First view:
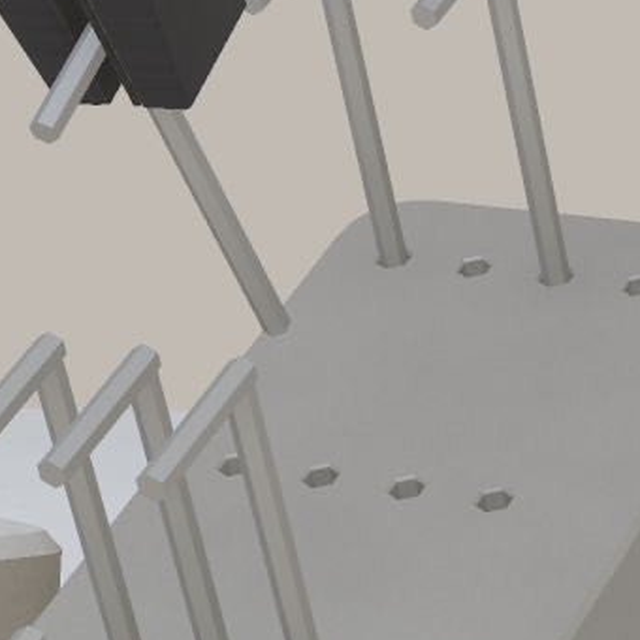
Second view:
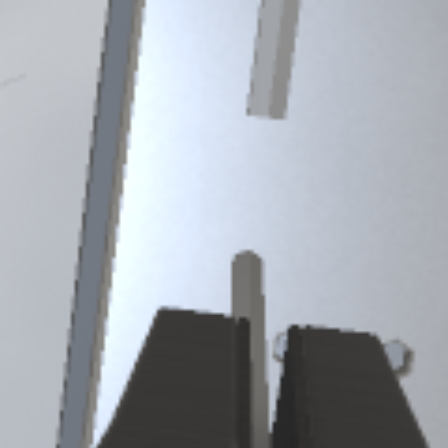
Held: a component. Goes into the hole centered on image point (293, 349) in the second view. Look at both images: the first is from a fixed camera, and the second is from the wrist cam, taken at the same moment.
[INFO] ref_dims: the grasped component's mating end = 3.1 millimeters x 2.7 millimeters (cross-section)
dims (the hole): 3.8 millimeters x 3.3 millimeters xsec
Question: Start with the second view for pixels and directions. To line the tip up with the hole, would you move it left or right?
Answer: right

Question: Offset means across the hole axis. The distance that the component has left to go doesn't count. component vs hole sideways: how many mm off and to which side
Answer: 5.7 mm, left
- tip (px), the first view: (277, 327)
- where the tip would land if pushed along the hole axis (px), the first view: (299, 418)
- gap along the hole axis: 11.9 mm

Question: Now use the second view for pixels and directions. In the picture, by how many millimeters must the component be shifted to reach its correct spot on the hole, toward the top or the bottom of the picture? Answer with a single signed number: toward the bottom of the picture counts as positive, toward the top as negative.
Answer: +9.7 mm

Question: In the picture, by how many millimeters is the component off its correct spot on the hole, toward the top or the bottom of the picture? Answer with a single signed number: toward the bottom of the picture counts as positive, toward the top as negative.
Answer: -9.7 mm

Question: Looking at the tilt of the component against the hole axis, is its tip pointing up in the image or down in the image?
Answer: up

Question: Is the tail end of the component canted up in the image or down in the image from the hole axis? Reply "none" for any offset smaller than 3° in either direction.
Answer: down
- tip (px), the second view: (246, 264)
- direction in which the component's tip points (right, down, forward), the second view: [-0.02, -0.36, 0.93]
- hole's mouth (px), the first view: (320, 475)
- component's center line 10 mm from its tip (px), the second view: (247, 303)
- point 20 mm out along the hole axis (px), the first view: (282, 319)
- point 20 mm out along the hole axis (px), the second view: (319, 383)
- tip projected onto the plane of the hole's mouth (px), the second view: (236, 251)
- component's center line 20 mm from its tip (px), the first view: (210, 198)

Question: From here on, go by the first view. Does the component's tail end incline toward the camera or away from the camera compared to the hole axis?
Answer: toward

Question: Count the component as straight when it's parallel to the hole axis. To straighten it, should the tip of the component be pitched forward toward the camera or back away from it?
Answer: The tip should be pitched forward toward the camera.
